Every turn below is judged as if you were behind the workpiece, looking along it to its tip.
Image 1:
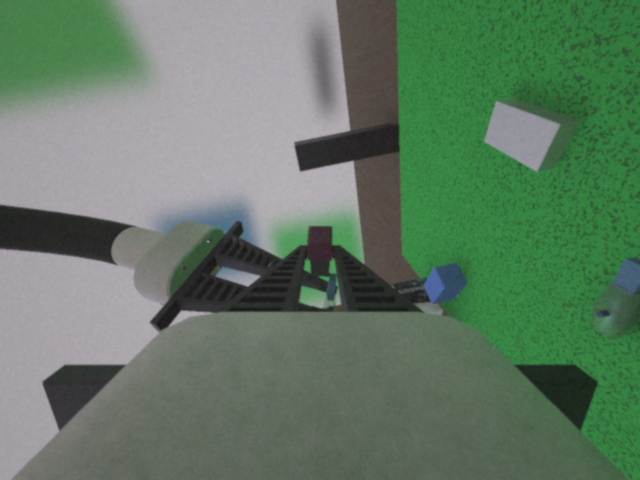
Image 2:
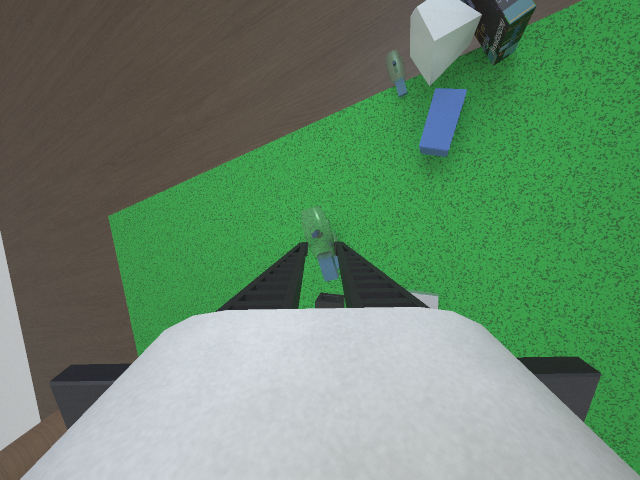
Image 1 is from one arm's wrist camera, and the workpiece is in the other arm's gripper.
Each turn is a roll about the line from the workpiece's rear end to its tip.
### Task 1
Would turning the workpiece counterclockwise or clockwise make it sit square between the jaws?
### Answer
counterclockwise
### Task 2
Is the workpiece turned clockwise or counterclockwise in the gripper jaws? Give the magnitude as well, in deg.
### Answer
clockwise, 13 degrees
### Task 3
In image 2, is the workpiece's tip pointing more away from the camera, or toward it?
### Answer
away
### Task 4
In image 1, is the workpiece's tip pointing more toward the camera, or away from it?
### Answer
toward
